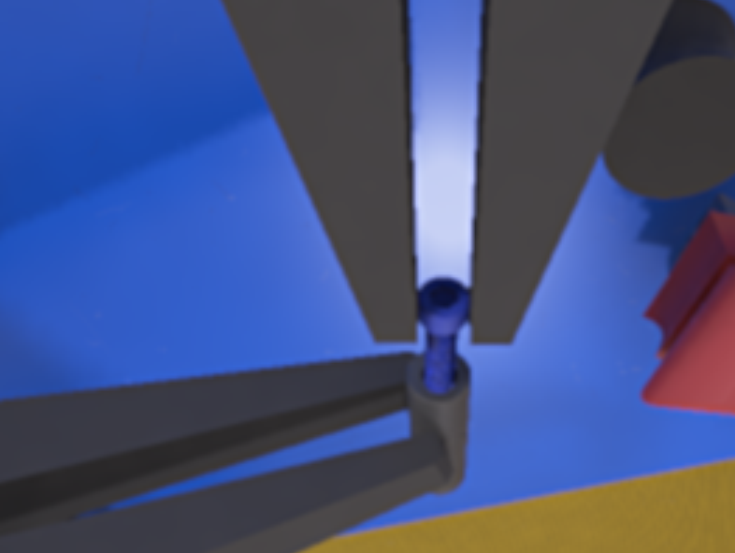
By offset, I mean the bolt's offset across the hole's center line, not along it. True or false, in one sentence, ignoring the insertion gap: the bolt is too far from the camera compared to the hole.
False, it is not too far from the camera.
